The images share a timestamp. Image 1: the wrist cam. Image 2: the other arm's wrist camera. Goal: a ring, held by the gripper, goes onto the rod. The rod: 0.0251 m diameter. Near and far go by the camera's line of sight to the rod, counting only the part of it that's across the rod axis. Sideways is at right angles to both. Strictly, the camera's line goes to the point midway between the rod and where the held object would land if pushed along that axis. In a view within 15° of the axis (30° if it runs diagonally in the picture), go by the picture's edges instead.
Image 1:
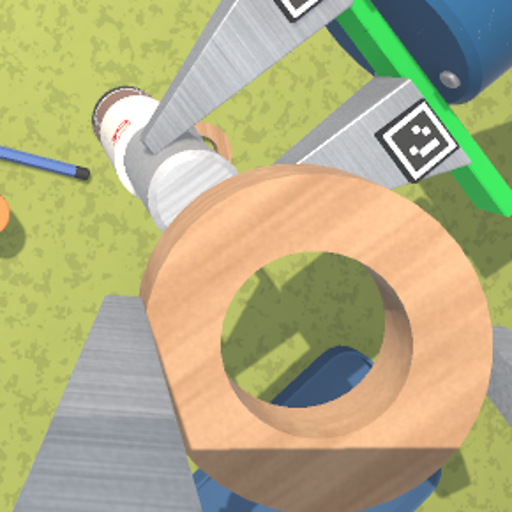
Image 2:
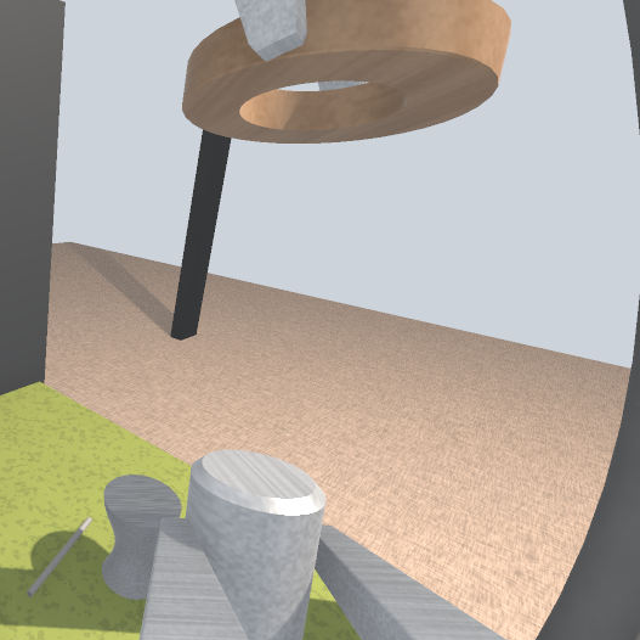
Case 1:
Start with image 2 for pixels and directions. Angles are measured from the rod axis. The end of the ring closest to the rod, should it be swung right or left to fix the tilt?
It should be swung right.

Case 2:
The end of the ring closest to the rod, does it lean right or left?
It leans left.

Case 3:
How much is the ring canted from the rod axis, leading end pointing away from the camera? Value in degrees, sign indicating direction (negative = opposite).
-1.3

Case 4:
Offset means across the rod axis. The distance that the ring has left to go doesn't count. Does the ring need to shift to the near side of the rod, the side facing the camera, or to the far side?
near

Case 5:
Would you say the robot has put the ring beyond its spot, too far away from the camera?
Yes
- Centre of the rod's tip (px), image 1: (198, 200)
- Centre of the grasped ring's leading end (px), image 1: (295, 321)
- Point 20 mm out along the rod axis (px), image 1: (220, 224)
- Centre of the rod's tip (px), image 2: (256, 471)
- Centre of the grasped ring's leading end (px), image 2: (317, 109)
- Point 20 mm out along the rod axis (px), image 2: (269, 376)
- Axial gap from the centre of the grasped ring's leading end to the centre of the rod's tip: 69.5 mm
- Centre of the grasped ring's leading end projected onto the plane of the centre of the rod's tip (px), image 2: (265, 468)
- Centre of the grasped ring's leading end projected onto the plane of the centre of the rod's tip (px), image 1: (187, 195)

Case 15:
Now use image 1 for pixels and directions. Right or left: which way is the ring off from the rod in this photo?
It's off to the left.

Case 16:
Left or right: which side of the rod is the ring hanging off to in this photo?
left

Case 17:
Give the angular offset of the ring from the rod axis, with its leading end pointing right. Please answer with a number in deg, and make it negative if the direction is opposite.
1.6
